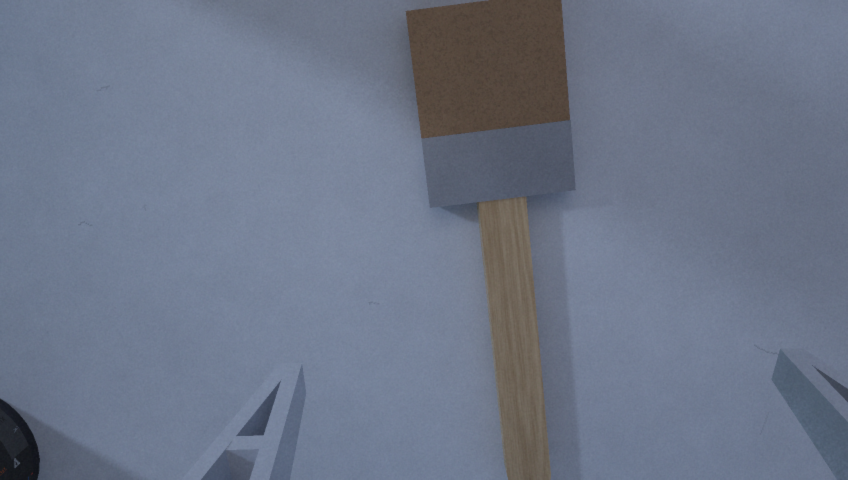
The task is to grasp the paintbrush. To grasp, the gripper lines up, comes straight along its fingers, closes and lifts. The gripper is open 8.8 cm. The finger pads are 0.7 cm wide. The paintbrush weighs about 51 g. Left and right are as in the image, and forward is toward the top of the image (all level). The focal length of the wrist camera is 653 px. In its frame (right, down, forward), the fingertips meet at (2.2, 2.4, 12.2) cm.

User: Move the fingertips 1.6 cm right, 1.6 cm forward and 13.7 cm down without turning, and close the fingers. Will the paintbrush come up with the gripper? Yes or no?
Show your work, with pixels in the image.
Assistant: Open fingertips: (404, 187) and (632, 180)
Their height above the table: 0.4 cm
Way in: clear.
The fingers overlap it by 1.0 cm from their tips.
Width at the pads: 5.4 cm
Once gripped, the pads press on it head-on.
Weight: about 51 g
Center of mass: (501, 202)
The pads can hold that.
Answer: Yes
